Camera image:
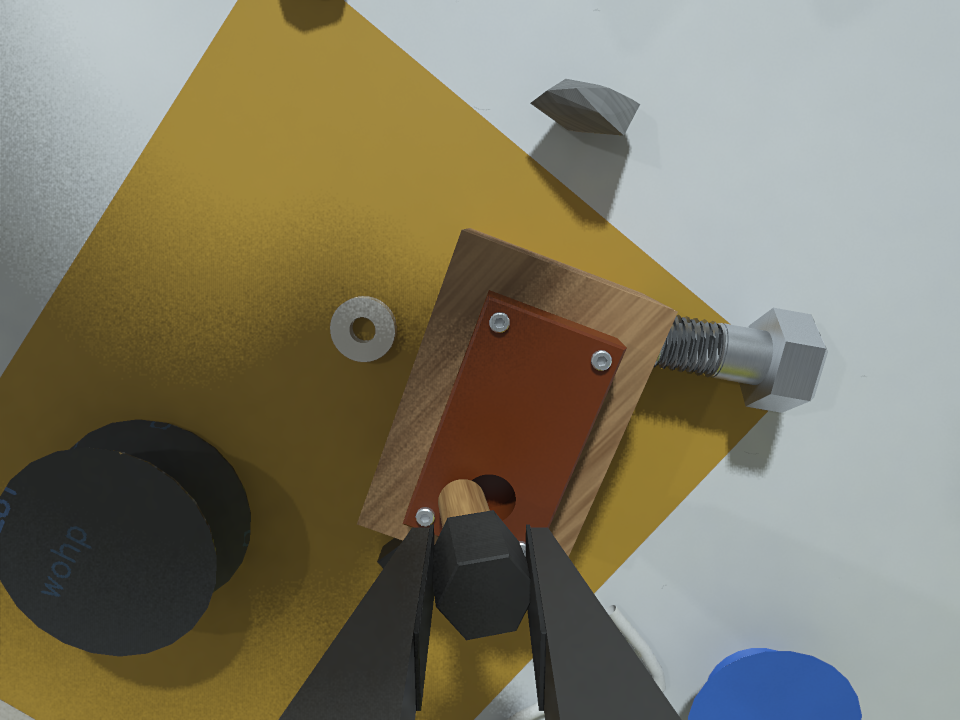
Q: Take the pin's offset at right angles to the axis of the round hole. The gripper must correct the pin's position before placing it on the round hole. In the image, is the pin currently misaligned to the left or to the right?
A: To the left
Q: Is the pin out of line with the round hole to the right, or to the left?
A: left
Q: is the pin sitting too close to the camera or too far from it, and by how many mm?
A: too close to the camera, 0.7 mm
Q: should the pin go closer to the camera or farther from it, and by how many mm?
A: farther from the camera, 0.7 mm
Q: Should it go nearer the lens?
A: No
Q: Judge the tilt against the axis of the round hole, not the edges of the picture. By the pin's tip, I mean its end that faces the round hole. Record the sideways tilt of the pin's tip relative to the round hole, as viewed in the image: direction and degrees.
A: Left, 11°
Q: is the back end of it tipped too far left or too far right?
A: right
